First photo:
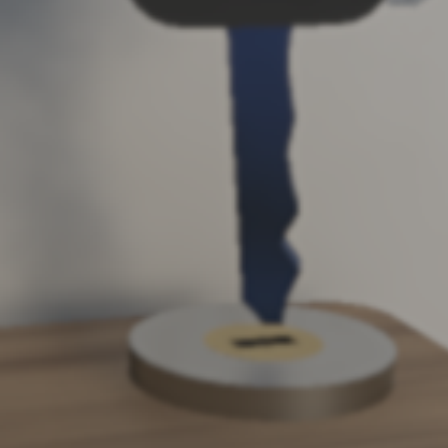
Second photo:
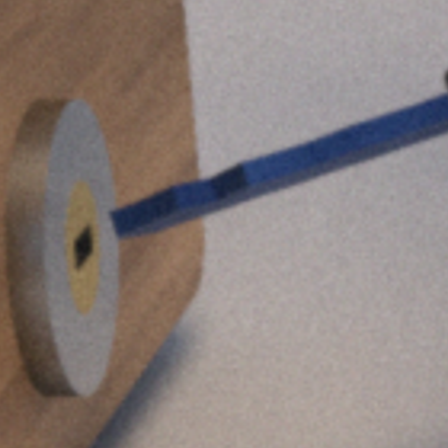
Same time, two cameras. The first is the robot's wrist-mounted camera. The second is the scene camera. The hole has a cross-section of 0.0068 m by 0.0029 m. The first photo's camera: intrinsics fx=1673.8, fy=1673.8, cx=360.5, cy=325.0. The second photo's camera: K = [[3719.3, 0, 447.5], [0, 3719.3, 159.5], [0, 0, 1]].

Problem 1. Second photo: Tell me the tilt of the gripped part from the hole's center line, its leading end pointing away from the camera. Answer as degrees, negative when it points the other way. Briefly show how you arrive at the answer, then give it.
If it were straight, the gripped part would be seen about 76° from end-on
It's seen about 84° from end-on
Its tail end leans 84 - 76 = 8° farther from the camera, so its leading end points closer to the camera
=> -8
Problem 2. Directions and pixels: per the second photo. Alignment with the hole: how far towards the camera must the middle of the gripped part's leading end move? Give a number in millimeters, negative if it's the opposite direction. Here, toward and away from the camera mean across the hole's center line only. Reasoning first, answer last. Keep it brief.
The second photo: leading end at (114, 226), hole at (82, 247)
The first photo: leading end at (273, 318), hole at (263, 341)
Let g be the gap along the axis, d the offset away from the second photo's camera, and s the offset downward in the second photo
s ≈ -1.8 mm
In the second photo it looks 2.8 mm out along the axis: 0.97 g + 0.25 d = 2.8
In the first photo it looks 0.8 mm across the axis (right is positive): -0.98 d - 0.17 s = 0.8
Solving: g = 3.0 mm, d = -0.5 mm
=> -0.5
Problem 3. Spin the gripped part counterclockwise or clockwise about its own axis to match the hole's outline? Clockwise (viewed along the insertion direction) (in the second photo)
counterclockwise
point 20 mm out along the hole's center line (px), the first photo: (274, 147)
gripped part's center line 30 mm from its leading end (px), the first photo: (262, 43)
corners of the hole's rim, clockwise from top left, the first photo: (227, 340), (287, 334), (300, 343), (238, 349)
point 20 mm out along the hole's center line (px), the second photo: (300, 240)
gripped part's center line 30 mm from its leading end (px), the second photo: (429, 118)
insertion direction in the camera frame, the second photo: [-0.99, 0.03, 0.15]
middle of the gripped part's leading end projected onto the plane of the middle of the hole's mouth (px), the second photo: (80, 227)
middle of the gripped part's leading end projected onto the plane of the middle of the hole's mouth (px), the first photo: (271, 347)
